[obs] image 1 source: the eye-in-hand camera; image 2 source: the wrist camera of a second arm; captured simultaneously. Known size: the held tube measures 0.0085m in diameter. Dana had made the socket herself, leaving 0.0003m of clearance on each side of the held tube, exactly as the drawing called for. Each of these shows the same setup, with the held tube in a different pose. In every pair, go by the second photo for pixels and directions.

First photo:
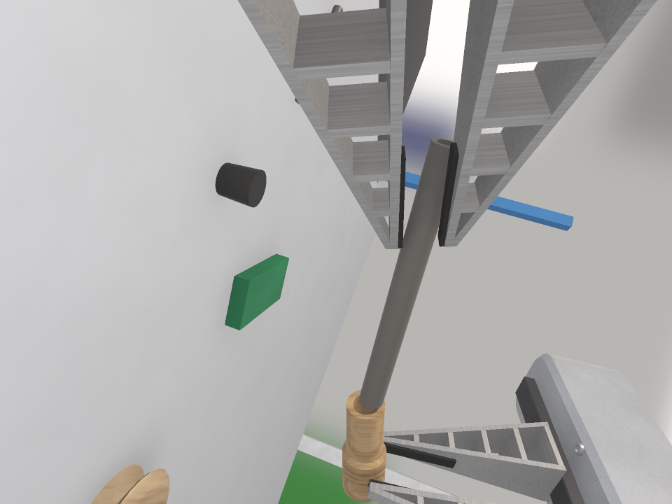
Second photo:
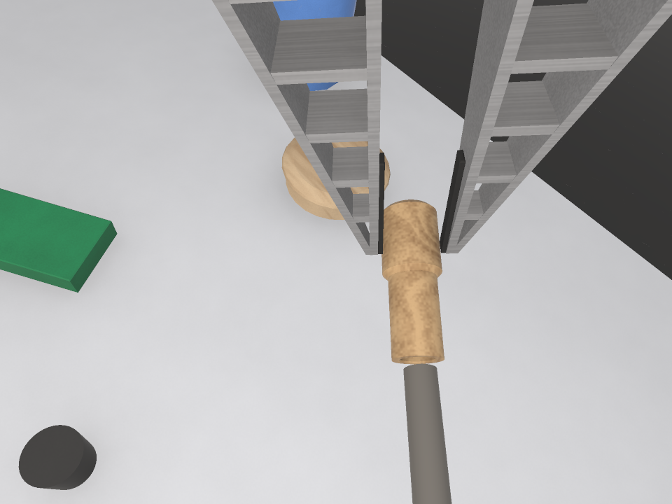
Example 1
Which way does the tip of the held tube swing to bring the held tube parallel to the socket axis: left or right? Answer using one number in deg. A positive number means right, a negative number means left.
1
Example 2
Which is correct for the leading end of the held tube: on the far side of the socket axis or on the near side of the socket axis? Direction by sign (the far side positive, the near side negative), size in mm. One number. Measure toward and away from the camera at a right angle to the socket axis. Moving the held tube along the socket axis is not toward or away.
-2
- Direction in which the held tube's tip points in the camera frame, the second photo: [0.01, -0.84, 0.55]

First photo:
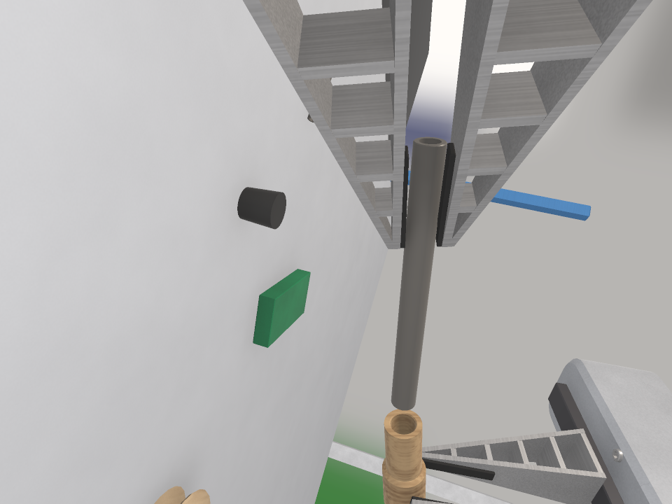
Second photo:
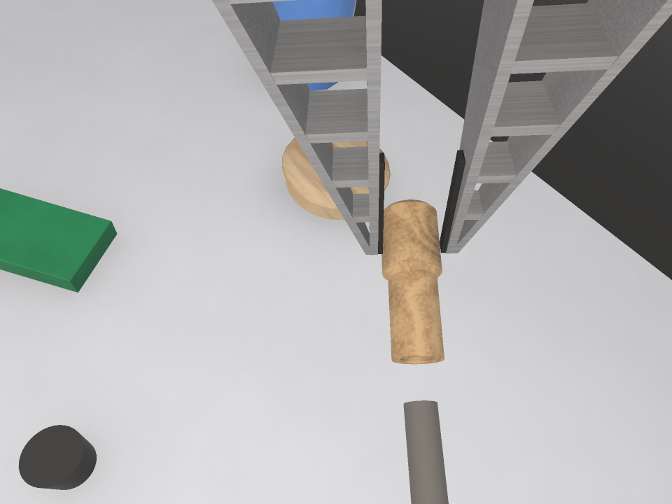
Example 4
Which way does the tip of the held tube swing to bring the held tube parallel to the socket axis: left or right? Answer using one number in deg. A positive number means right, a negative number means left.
2
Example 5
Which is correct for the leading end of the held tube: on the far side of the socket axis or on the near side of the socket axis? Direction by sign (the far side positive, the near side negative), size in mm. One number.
0
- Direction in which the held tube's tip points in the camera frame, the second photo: [-0.01, -0.89, 0.46]

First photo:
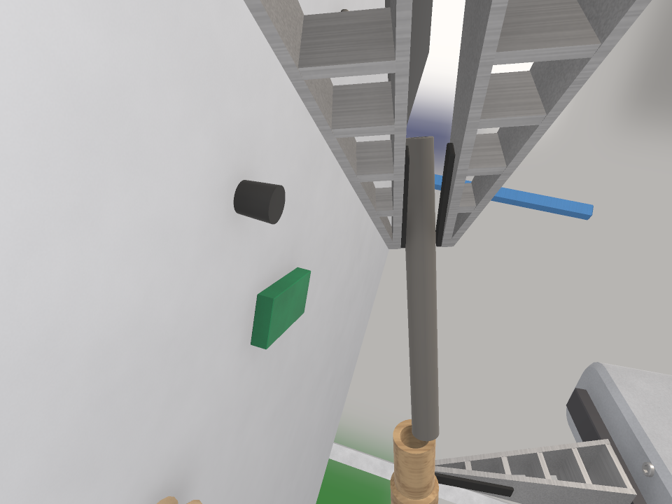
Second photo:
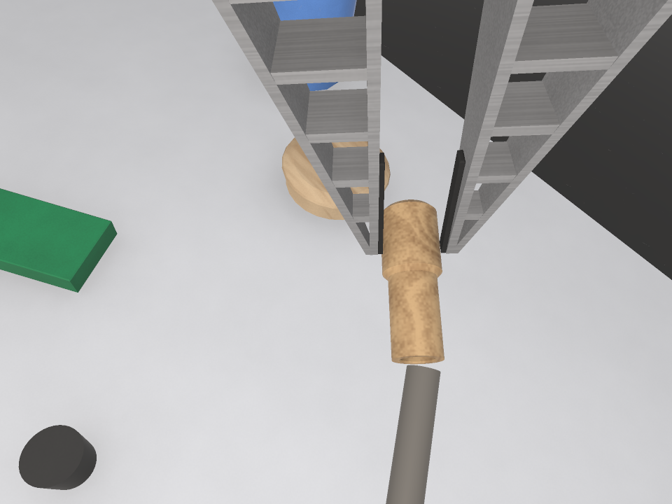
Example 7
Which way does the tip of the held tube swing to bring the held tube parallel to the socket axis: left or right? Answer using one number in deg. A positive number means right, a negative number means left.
-12
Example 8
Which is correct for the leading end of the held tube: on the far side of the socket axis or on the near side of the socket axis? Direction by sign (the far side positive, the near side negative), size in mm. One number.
-3
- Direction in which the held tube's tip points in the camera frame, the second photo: [0.21, -0.92, 0.34]

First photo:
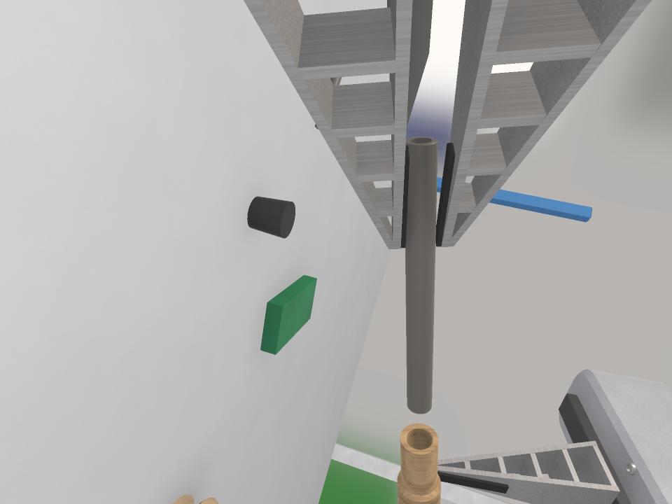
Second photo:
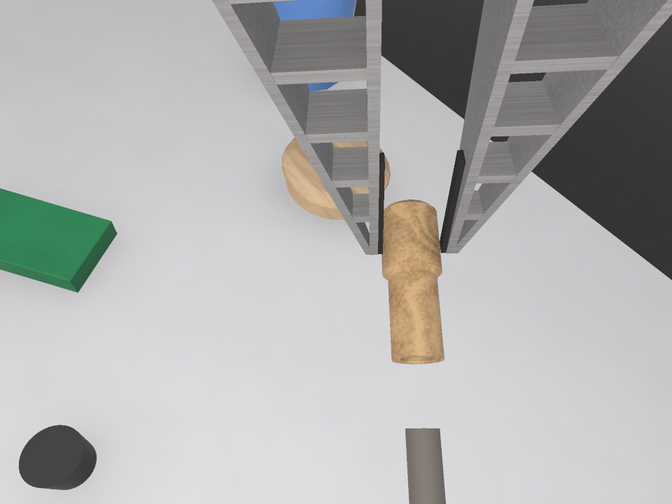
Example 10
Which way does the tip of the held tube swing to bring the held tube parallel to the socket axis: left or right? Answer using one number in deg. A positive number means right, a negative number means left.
0
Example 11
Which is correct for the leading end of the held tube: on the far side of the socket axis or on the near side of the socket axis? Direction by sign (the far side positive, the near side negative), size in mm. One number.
0
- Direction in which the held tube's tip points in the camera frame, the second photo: [0.00, -0.92, 0.38]

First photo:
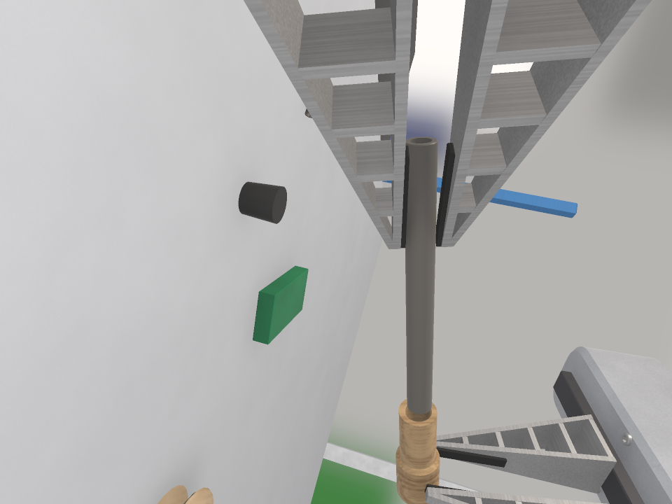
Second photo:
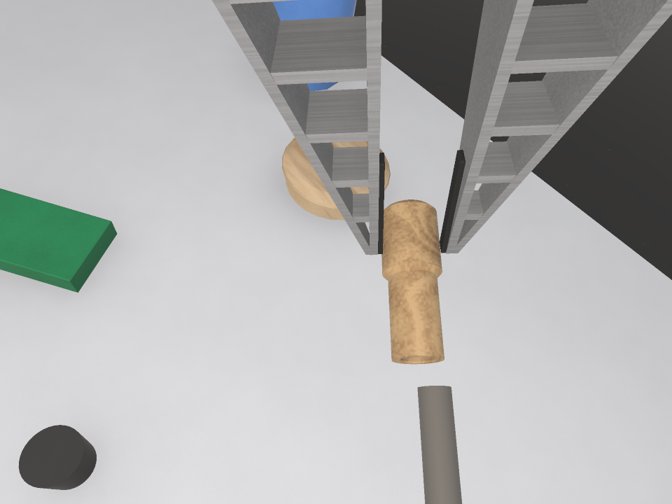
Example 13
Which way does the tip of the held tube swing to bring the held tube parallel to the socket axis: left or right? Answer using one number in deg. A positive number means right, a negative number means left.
0
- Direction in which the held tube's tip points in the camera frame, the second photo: [0.00, -0.92, 0.38]

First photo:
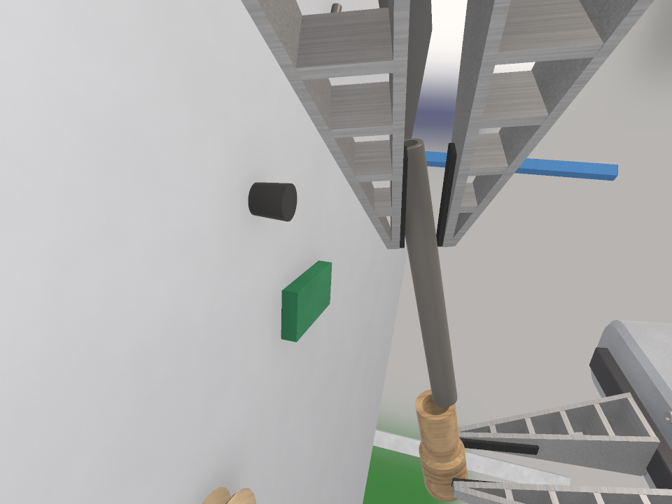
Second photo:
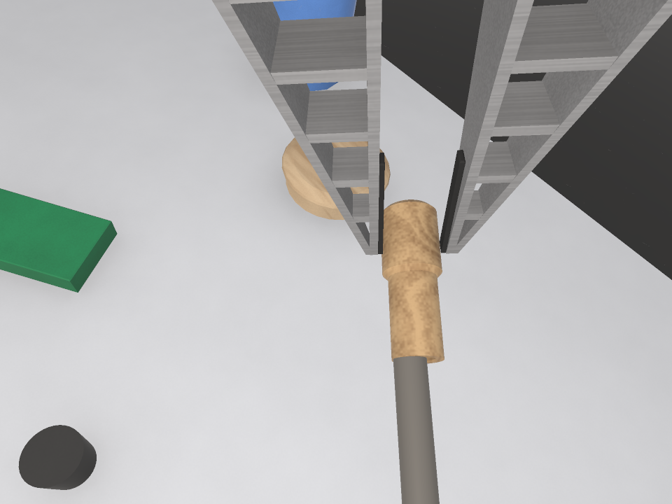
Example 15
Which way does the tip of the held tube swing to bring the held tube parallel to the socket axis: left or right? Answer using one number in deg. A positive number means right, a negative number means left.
1
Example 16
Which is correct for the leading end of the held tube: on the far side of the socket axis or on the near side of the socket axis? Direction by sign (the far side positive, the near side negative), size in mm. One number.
-4
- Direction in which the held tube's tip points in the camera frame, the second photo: [-0.02, -0.93, 0.37]
